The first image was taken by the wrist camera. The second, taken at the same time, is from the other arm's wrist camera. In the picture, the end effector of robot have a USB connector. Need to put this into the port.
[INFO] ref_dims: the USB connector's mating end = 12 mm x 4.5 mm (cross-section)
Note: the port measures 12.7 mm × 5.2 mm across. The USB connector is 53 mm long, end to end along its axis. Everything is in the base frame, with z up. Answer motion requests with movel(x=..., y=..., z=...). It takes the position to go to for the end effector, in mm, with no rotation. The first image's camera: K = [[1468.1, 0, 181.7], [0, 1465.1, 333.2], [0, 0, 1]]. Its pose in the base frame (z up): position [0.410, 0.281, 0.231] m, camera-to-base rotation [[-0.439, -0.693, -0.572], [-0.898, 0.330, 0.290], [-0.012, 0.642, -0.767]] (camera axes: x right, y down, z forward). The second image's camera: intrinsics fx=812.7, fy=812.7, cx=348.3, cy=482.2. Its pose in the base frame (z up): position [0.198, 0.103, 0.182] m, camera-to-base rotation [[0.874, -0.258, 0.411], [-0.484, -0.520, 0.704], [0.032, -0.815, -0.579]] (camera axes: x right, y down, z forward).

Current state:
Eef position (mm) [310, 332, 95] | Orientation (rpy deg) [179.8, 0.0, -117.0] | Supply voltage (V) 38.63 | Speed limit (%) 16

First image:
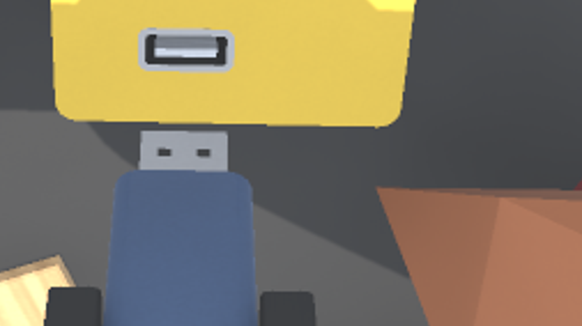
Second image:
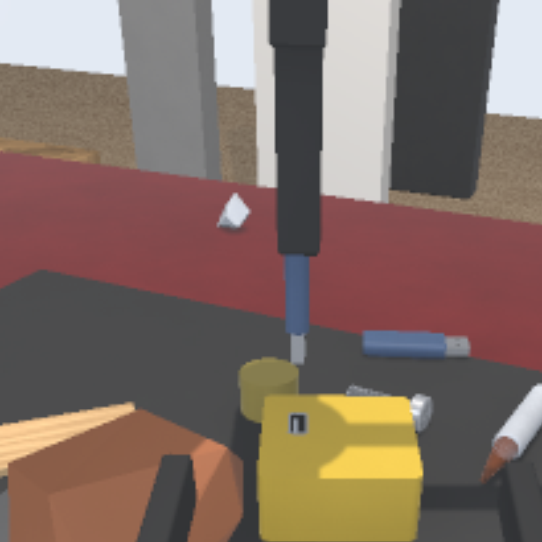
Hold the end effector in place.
movel(x=310, y=332, z=95)
